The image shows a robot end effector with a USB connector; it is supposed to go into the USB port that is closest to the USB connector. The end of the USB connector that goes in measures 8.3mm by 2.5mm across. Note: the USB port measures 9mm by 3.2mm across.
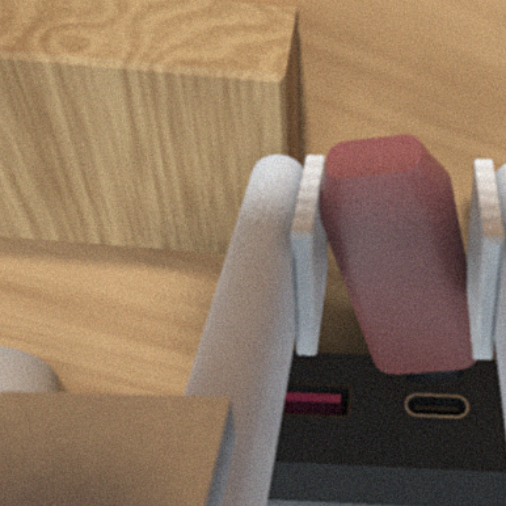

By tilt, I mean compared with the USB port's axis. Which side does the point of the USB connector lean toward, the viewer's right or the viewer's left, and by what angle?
The viewer's right, 11°

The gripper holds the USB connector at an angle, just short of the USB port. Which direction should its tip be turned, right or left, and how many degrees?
Left, 11 degrees

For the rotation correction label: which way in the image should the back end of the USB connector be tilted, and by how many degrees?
Right, 11°

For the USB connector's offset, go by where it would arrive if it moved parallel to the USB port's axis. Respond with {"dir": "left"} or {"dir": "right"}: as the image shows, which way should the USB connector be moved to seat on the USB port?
{"dir": "right"}

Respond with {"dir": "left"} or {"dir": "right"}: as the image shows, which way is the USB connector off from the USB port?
{"dir": "left"}

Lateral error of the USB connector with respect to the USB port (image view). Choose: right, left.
Left
